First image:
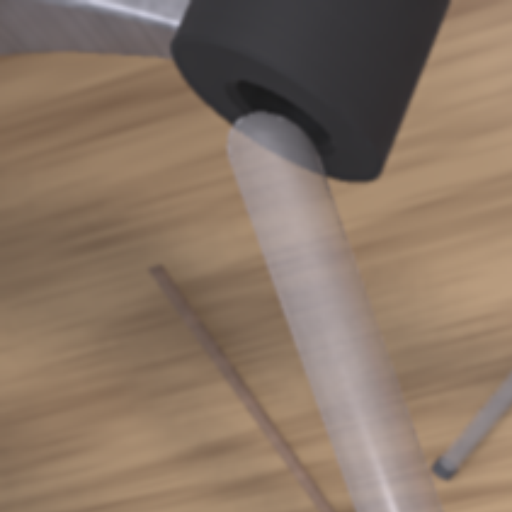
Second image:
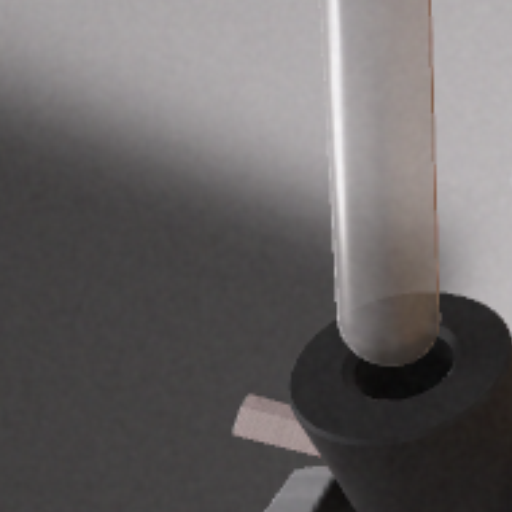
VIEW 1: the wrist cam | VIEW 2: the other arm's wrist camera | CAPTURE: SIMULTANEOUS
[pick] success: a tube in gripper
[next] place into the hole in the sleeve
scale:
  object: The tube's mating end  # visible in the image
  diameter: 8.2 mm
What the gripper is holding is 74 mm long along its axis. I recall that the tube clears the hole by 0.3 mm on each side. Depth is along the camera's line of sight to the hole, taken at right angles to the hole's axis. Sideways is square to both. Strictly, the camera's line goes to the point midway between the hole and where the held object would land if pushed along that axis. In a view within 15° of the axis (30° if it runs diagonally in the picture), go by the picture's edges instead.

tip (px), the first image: (261, 120)
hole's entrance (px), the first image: (281, 120)
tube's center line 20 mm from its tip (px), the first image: (327, 306)
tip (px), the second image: (391, 364)
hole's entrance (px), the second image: (401, 359)
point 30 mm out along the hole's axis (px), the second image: (245, 24)
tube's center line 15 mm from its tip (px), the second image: (384, 190)
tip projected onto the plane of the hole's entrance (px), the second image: (395, 372)
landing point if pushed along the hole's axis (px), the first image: (265, 112)
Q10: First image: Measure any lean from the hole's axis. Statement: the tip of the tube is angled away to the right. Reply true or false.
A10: false
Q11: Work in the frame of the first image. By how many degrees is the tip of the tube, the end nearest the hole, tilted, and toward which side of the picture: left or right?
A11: 33° to the left
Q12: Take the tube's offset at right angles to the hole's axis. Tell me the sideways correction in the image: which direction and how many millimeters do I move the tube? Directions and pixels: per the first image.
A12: Right, 1 mm
